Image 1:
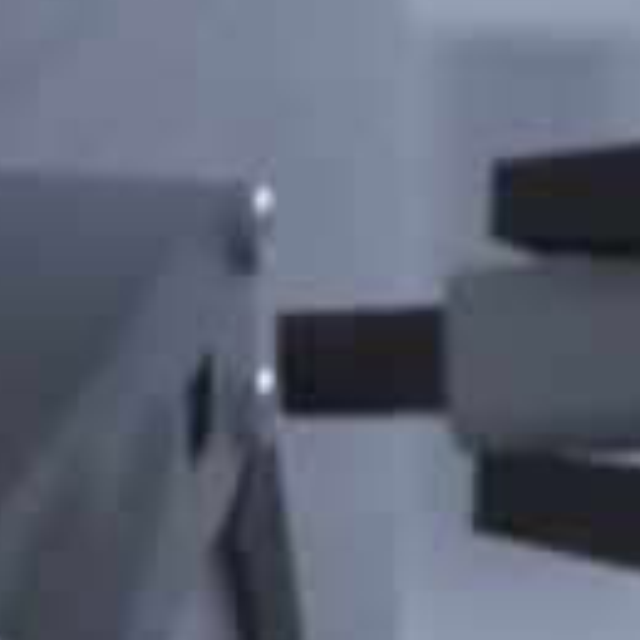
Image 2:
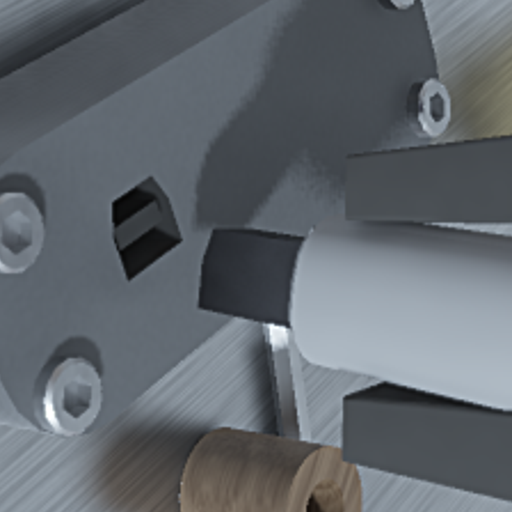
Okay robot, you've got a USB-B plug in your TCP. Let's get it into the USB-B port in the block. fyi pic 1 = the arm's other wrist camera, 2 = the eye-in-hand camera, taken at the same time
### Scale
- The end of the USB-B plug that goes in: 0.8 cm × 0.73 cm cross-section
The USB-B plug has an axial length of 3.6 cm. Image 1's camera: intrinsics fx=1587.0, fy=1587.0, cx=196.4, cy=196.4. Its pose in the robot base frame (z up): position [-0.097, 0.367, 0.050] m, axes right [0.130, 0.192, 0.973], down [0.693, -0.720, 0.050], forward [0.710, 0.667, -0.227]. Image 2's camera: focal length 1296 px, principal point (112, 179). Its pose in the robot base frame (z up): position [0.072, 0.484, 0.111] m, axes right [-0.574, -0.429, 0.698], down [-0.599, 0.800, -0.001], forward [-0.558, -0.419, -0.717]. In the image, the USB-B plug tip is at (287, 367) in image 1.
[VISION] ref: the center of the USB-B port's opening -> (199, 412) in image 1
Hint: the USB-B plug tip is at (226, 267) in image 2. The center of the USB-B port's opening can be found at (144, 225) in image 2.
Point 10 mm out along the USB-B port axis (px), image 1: (332, 423)
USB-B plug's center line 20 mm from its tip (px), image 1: (573, 358)
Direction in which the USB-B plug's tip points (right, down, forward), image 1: [-0.96, 0.06, 0.26]
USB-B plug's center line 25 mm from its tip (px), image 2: (471, 313)
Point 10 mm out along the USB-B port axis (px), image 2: (223, 227)
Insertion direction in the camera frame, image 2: [-0.70, 0.00, 0.72]
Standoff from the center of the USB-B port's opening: 7 mm
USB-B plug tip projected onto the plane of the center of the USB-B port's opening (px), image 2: (172, 263)
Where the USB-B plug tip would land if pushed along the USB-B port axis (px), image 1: (192, 360)

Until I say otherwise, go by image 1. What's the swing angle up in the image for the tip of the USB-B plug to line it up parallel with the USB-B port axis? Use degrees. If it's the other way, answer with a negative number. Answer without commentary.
+6

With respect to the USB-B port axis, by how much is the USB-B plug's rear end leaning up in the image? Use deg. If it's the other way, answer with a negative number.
+6

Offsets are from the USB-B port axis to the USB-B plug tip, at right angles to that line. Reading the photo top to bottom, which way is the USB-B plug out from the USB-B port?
Toward the top

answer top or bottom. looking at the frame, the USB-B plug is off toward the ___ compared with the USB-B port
top

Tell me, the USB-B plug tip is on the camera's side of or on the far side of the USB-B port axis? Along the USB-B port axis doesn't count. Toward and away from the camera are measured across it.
Camera's side

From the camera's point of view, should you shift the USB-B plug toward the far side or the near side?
The far side

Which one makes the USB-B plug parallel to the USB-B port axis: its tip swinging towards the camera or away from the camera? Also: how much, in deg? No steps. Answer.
Towards, 3°

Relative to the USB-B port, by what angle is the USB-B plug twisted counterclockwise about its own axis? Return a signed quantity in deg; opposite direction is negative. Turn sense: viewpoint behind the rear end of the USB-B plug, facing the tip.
-27

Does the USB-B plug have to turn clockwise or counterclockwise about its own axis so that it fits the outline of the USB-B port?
Counterclockwise

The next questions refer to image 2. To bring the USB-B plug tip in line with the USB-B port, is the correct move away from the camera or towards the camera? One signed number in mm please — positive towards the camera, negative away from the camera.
+4

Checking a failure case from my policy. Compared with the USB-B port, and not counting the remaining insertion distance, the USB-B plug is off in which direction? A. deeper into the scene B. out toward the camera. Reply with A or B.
A
